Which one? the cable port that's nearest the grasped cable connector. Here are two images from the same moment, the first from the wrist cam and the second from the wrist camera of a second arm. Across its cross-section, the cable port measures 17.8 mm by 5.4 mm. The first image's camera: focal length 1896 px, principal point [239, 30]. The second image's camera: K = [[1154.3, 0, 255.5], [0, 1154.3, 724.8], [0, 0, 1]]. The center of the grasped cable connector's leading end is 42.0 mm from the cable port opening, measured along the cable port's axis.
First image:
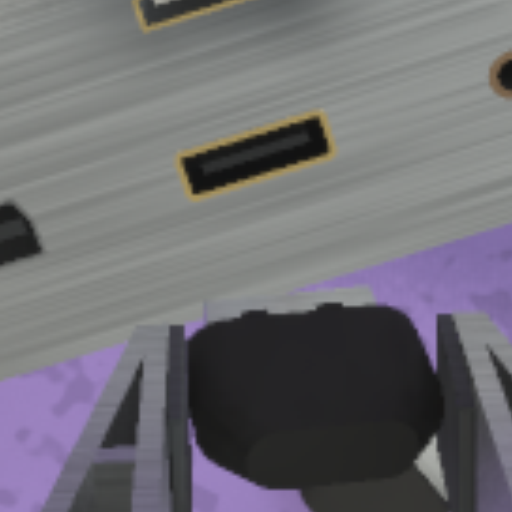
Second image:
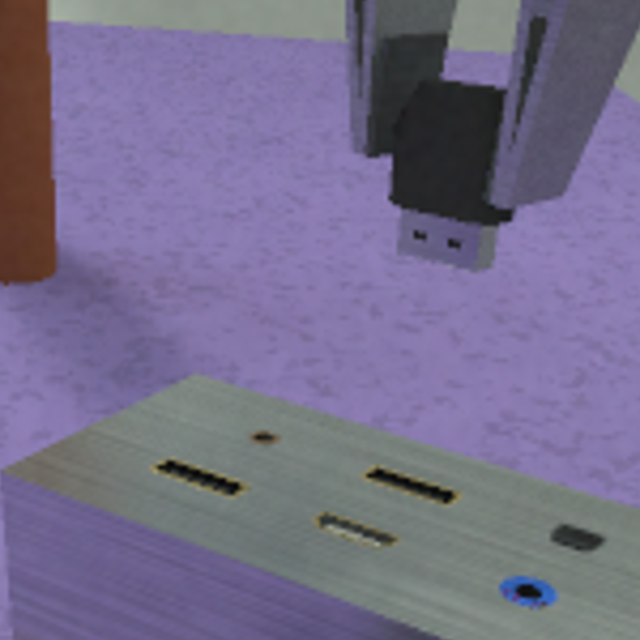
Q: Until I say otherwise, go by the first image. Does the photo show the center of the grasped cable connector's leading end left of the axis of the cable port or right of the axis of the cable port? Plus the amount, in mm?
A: 0 mm
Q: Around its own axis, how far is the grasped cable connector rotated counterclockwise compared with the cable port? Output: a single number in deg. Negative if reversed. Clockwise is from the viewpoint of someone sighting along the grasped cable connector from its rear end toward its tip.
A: -15
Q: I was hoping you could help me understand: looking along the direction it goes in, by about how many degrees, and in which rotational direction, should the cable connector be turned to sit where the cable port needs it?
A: 15° counterclockwise
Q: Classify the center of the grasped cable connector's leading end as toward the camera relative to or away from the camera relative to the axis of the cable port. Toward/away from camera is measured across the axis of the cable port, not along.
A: toward
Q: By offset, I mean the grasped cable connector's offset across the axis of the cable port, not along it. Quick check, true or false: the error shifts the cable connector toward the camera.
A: True
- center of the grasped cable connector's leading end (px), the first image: [286, 312]
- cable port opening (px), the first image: [255, 155]
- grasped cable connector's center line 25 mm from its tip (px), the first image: [331, 449]
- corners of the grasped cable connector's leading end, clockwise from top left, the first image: [202, 300], [369, 284], [369, 323], [204, 340]
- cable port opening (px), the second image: [411, 485]
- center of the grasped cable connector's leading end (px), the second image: [443, 260]
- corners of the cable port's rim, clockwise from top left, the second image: [363, 477], [376, 467], [459, 494], [447, 504]
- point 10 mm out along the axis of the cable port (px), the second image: [419, 436]
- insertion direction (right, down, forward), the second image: [-0.06, 0.79, 0.61]
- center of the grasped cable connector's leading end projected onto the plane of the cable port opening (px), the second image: [407, 488]
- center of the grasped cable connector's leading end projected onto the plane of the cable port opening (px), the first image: [252, 146]
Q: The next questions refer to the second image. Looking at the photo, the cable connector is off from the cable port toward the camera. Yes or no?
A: Yes
